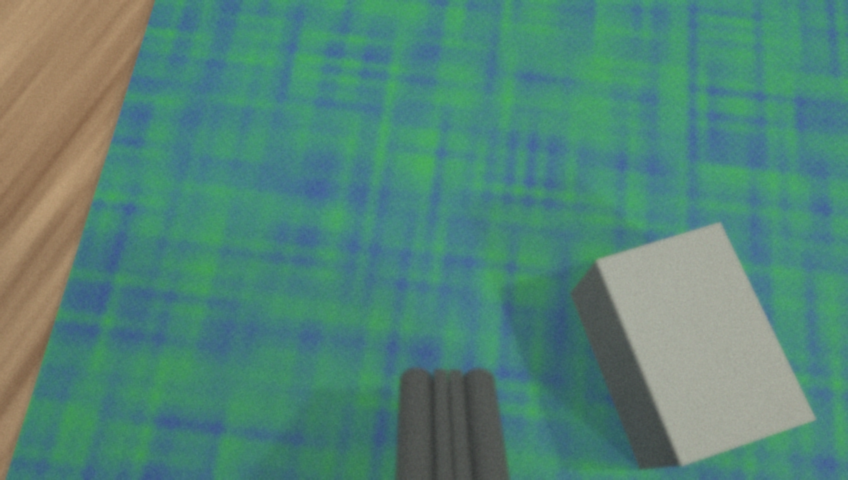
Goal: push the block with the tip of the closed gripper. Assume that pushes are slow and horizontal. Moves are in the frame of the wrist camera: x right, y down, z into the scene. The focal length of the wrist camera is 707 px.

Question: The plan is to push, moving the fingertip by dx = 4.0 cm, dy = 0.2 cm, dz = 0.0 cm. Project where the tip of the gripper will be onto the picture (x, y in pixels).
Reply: [724, 434]

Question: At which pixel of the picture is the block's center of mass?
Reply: [679, 349]

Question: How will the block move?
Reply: It slides, and turns counterclockwise by about 40° (seen from above).
